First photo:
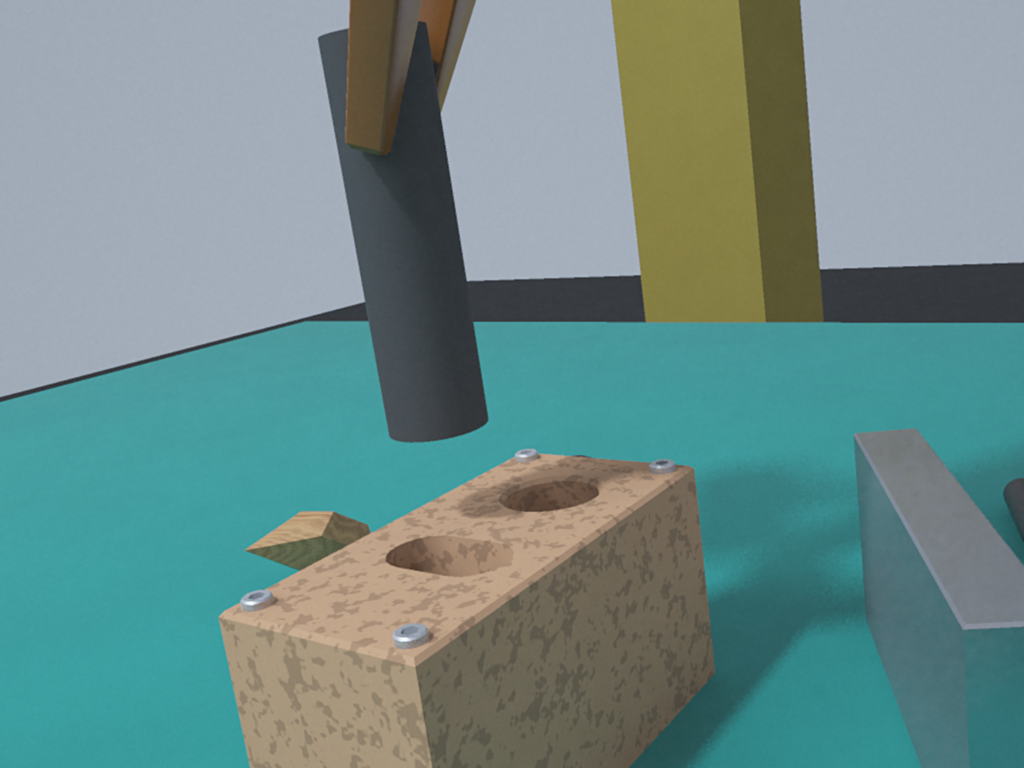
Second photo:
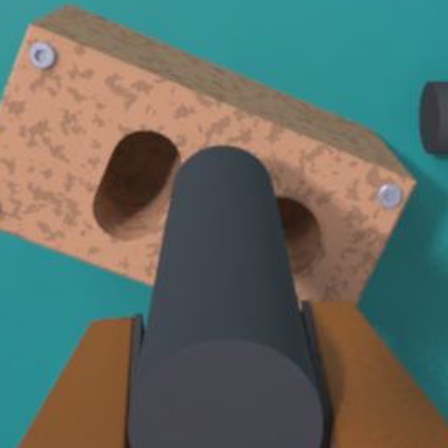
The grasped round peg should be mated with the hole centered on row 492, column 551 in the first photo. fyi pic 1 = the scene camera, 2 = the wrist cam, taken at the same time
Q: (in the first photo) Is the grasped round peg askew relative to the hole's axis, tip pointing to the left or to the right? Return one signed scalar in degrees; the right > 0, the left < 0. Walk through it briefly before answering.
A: Tip at (438, 426)
50 mm back along its center line: (400, 200)
If it were straight, that would be at (403, 200)
The difference has a component of 2.7 px to the left
At about 4.74 px/mm, that's 2.7 / 4.74 = 0.6 mm
Its back end leans asin(0.6 / 50) = 1° that way, so its tip points to the right
=> 1

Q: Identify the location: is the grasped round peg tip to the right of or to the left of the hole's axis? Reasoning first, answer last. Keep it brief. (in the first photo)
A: Tip at (438, 426), hole at (551, 492)
Gap along the axis ≈ 21.9 mm
Pushed straight in, it lands at (453, 519)
Its miss has a component of 100.4 px to the left
Scale that way ≈ 4.34 px/mm
Offset = 100.4 / 4.34 = 23.1 mm
=> left

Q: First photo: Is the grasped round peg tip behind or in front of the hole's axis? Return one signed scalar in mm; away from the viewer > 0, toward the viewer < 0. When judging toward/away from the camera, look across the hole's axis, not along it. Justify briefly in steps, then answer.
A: The first photo: tip at (438, 426), hole at (551, 492)
The second photo: tip at (222, 194), hole at (277, 240)
Let g be the gap along the axis, d the offset away from the first photo's camera, and s the offset to the right in the first photo
s ≈ -23.1 mm
In the first photo it looks 17.7 mm out along the axis: 0.95 g + 0.32 d + 0.02 s = 17.7
In the second photo it looks -9.4 mm across the axis (right is positive): 1.0 d + 0.06 s = -9.4
Solving: g = 21.8 mm, d = -8.0 mm
=> -8.0
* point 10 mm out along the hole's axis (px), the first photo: (545, 452)
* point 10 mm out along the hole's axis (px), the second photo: (281, 256)
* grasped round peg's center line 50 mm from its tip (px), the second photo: (224, 295)
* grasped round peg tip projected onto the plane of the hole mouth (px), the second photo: (220, 165)
